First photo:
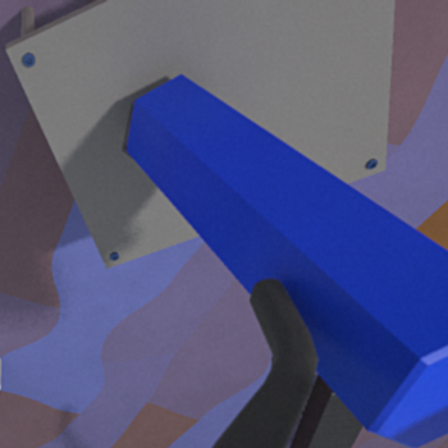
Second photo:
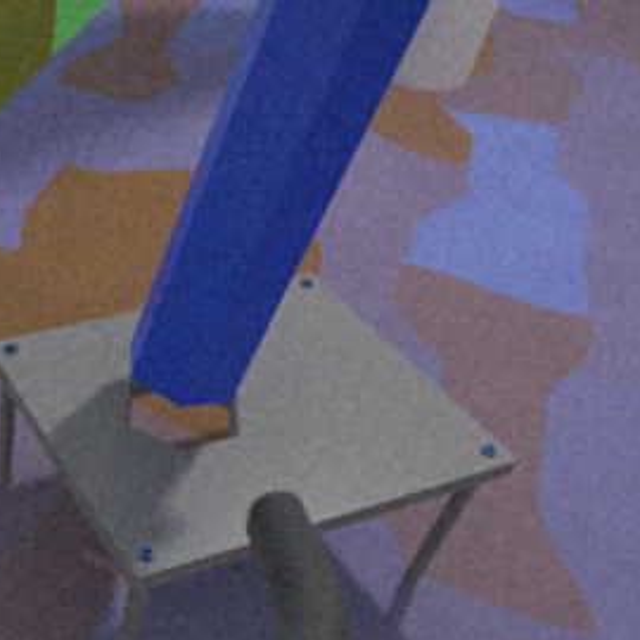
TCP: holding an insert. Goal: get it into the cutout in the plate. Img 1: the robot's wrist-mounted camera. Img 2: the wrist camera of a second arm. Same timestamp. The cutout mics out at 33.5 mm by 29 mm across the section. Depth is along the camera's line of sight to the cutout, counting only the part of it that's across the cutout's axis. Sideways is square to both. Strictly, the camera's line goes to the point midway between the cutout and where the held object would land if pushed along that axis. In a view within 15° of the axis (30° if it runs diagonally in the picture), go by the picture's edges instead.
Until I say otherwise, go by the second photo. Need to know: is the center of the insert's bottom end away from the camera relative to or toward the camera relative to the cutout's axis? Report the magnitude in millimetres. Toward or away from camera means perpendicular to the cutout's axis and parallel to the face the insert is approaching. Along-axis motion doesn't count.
away, 4.5 mm
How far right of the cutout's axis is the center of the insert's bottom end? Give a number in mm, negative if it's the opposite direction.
-3.4
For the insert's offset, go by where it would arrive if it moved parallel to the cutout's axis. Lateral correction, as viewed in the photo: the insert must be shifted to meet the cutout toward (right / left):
Right
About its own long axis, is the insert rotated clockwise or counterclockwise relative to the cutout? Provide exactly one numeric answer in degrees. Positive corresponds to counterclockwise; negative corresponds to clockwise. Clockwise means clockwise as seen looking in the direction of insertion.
2
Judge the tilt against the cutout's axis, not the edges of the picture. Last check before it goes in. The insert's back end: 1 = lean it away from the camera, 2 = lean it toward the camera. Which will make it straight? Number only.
2
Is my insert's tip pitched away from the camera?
No.
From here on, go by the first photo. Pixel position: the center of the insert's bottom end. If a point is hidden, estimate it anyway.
(169, 125)
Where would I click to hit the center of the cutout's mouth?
(168, 131)
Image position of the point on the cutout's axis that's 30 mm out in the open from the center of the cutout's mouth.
(187, 172)
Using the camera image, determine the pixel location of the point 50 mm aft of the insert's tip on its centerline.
(242, 190)
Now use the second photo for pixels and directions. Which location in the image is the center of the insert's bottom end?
(178, 375)
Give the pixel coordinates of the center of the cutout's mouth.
(183, 408)
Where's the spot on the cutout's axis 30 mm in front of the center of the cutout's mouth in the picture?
(205, 316)
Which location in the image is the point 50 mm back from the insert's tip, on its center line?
(253, 201)
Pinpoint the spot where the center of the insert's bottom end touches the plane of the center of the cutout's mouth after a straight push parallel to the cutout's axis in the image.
(173, 396)
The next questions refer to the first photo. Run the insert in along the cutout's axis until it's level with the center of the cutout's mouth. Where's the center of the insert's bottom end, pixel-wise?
(164, 116)
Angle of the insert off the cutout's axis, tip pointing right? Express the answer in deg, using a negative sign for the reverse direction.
-11
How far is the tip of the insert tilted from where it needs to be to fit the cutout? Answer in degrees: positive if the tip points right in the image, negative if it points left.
-11°
